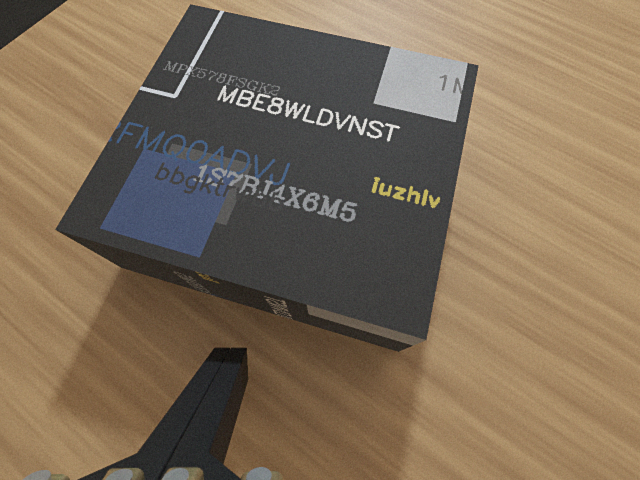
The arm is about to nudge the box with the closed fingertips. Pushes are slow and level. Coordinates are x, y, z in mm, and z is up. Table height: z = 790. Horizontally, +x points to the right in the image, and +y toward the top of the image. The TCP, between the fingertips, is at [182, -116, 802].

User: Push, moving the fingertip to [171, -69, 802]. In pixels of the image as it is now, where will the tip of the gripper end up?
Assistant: [212, 238]

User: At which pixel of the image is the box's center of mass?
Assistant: [290, 171]

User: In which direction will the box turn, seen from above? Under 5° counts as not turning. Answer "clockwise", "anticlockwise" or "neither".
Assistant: clockwise

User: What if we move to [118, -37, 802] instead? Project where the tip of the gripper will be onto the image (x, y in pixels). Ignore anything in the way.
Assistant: [95, 169]

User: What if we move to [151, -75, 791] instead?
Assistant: [170, 260]
